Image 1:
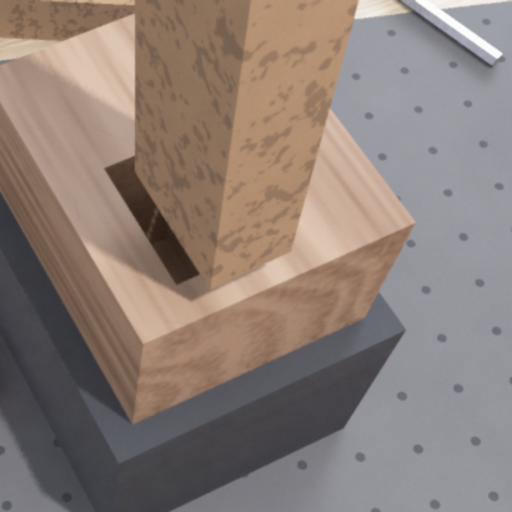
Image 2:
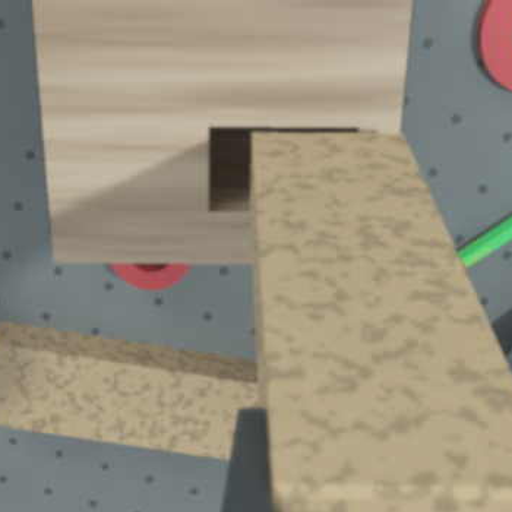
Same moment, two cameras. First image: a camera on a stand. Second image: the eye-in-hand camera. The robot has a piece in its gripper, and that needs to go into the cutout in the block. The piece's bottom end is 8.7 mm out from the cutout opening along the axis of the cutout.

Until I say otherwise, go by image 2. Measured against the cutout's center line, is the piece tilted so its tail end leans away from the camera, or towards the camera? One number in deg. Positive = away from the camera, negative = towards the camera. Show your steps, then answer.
Tip at [324, 173]
50 mm back along its center line: [343, 259]
If it were straight, that would be at [346, 245]
The difference has a component of 13.6 px away from the camera
At about 4.7 px/mm, that's 13.6 / 4.7 = 2.9 mm
Its tail end leans asin(2.9 / 50) = 3° that way, so its tip points towards the camera
=> 3

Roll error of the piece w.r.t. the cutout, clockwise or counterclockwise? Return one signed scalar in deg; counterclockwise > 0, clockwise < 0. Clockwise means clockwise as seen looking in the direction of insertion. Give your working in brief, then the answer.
Across its tip, its midline runs from [255, 172] to [393, 173]
Matched to the cutout, that would run from [255, 172] to [393, 173]
So it's rolled about 0°
=> 0

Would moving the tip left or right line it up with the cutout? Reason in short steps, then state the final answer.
Tip at [324, 173], cutout at [282, 170]
Gap along the axis ≈ 8.7 mm
Pushed straight in, it lands at [321, 163]
Its miss has a component of 39.9 px right
Scale that way ≈ 4.05 px/mm
Offset = 39.9 / 4.05 = 9.9 mm
=> Left

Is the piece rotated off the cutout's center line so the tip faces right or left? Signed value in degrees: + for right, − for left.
1
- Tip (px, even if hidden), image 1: [210, 213]
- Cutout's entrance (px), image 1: [178, 208]
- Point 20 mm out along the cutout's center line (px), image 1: [187, 153]
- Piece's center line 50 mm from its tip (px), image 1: [230, 52]
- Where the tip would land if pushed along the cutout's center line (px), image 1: [205, 235]
